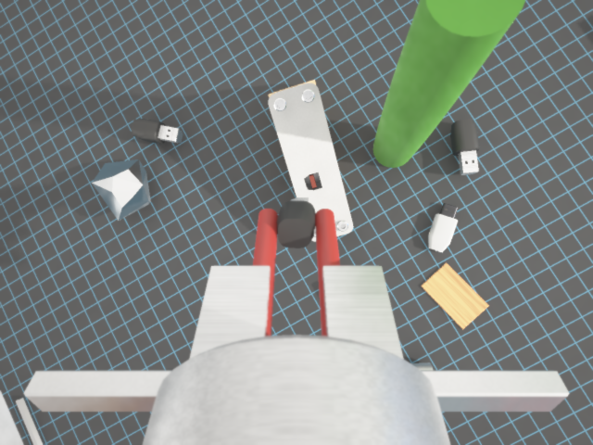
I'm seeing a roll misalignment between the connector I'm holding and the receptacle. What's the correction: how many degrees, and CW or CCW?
16° CCW
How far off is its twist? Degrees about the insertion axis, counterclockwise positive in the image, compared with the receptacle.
-16
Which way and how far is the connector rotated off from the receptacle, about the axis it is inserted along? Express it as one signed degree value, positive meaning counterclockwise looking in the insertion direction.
-16°
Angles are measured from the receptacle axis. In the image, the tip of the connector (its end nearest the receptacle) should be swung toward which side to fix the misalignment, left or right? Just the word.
left
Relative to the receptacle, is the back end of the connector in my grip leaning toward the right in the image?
No
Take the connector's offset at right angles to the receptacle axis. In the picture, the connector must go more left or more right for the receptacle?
More right
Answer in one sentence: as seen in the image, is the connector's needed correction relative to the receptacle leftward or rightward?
Its needed correction is rightward.
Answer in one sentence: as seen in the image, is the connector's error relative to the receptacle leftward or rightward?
Its error is leftward.
